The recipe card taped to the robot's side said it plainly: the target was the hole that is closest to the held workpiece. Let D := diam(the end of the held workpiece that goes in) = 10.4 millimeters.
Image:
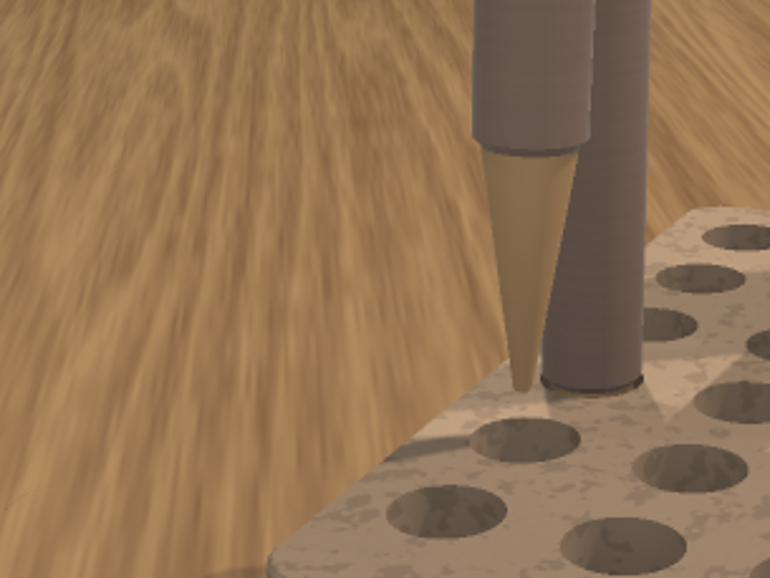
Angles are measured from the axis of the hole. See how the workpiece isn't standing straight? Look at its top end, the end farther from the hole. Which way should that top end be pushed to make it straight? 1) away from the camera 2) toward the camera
2
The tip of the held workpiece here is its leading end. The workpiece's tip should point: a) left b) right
b
